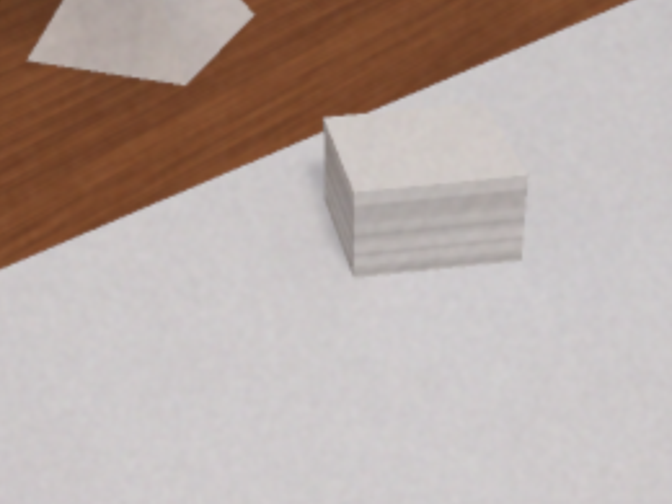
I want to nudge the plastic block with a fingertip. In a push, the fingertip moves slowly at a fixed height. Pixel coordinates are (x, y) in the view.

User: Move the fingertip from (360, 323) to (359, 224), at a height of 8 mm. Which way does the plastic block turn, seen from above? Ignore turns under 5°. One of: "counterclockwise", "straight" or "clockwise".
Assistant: clockwise
